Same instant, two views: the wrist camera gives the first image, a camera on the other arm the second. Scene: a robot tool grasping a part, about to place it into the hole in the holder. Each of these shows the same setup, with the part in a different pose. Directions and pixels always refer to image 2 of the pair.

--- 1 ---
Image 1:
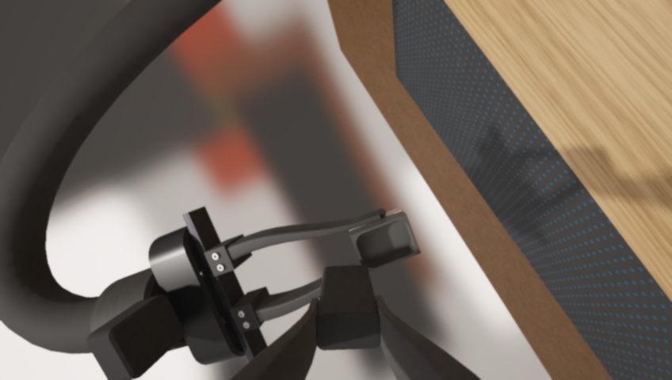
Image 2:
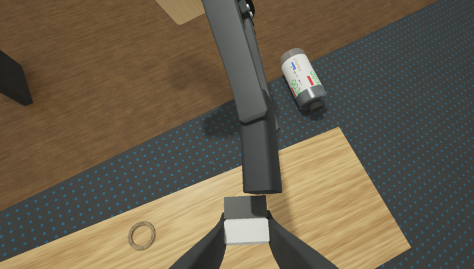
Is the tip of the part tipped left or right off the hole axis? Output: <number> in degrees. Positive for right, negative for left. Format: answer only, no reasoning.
0
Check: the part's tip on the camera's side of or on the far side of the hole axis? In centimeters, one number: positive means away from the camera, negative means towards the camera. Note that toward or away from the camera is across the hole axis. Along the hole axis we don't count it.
-2.7
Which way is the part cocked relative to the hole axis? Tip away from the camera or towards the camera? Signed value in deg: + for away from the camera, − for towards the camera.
0
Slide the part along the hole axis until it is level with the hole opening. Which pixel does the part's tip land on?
(264, 193)
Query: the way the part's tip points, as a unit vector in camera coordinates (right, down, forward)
[0.04, 0.94, -0.34]

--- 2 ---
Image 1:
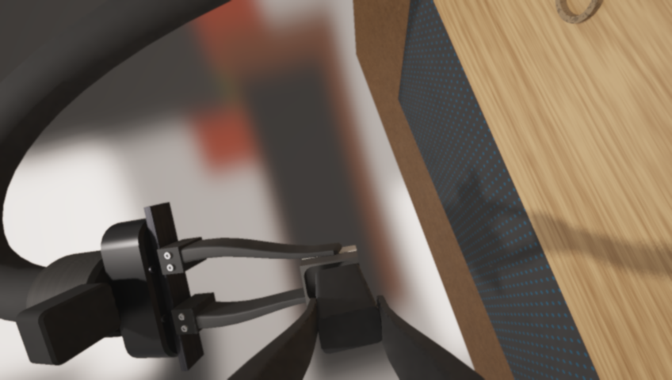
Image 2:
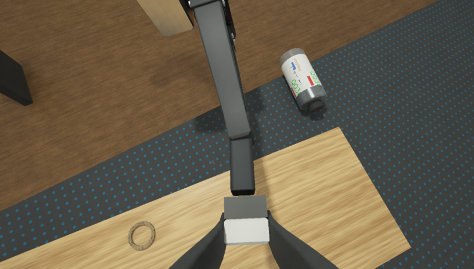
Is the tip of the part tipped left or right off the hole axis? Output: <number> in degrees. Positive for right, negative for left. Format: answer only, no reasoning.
0
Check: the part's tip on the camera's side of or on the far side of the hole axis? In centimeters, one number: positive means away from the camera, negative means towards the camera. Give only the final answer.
0.4
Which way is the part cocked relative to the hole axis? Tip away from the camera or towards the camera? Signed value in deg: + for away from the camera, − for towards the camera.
-5
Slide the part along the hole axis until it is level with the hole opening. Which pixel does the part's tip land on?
(243, 197)
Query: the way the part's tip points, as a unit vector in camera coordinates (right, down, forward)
[0.04, 0.91, -0.41]

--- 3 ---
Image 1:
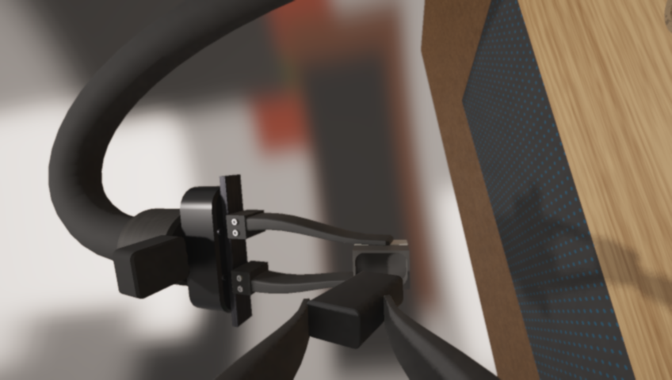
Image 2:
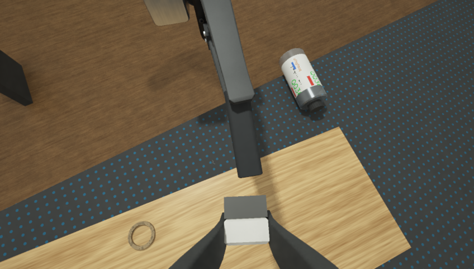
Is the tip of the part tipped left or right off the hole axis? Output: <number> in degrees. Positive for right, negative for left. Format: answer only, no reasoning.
6
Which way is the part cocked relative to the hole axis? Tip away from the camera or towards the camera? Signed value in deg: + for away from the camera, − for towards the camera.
21
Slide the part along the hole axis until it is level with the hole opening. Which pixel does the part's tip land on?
(251, 197)
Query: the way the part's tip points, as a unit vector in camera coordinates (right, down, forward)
[0.16, 0.99, 0.02]

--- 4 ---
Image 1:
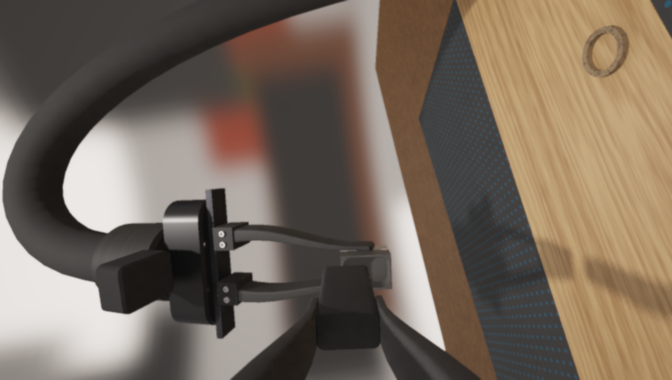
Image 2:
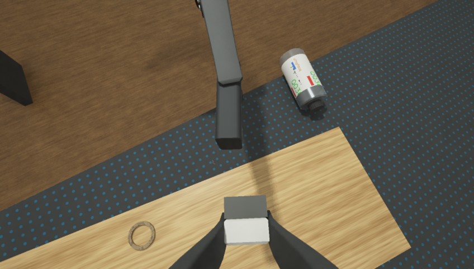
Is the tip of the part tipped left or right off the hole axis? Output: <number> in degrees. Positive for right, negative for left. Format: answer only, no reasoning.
-2
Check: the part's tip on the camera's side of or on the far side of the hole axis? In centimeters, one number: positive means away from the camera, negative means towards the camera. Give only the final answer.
-1.3
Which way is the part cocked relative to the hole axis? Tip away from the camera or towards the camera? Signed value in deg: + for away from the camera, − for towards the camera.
0
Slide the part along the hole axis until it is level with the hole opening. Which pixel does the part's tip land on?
(231, 196)
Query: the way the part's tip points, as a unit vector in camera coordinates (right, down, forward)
[0.01, 0.94, -0.34]
